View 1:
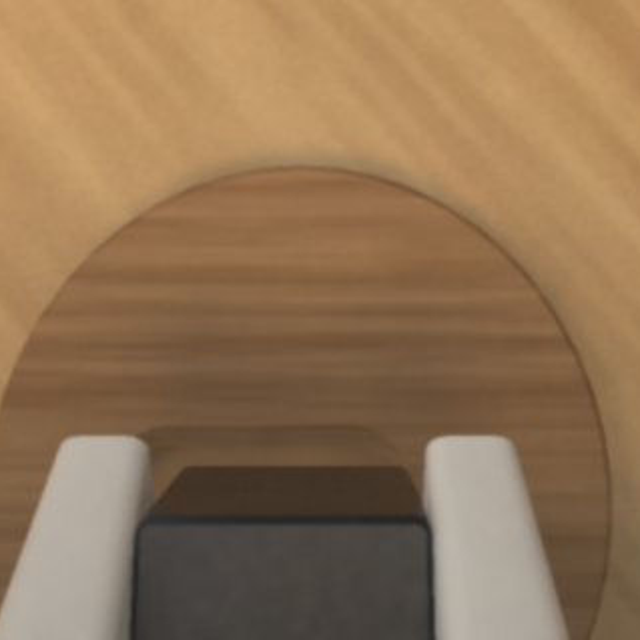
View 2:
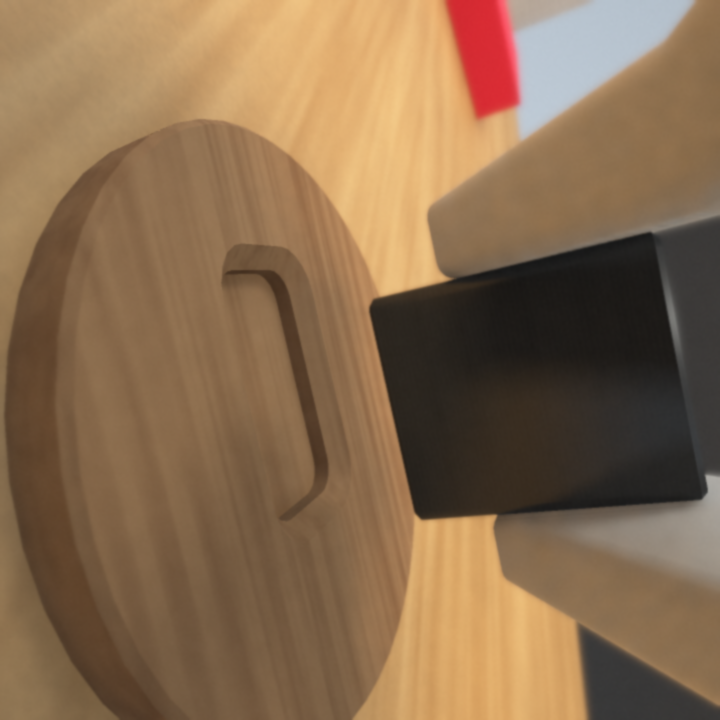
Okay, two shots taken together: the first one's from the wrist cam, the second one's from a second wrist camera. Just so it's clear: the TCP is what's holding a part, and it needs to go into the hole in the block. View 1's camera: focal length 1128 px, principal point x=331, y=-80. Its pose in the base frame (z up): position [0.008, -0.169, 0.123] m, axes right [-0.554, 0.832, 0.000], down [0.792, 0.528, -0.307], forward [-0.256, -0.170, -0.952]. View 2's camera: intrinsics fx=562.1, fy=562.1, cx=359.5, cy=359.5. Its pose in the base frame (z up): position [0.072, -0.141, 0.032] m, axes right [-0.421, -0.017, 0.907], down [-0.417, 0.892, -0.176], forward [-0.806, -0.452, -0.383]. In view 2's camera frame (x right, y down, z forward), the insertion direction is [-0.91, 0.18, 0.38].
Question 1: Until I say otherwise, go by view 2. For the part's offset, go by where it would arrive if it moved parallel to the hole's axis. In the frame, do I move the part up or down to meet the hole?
up

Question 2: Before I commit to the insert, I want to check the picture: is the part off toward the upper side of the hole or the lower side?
It's off toward the lower side in the picture.

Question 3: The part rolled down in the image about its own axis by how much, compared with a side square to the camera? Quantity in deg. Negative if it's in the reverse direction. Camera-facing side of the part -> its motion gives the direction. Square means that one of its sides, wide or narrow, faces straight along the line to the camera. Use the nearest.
10

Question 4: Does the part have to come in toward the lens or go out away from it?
in

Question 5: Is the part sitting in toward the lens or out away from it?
out
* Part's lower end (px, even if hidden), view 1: x=294, y=523
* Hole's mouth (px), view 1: x=259, y=522
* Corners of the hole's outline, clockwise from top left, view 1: x=134, y=448, x=386, y=448, x=388, y=600, x=127, y=600
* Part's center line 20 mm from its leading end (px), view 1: x=284, y=581
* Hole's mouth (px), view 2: x=295, y=386
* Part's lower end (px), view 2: x=405, y=403
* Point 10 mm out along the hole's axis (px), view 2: x=390, y=369
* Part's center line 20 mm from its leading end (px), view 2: x=636, y=365
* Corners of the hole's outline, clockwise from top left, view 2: x=229, y=265, x=298, y=266, x=347, y=481, x=292, y=531
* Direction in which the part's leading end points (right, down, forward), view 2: [-0.91, 0.18, 0.38]
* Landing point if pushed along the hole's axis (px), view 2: x=312, y=417
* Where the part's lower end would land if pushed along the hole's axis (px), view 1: x=297, y=501
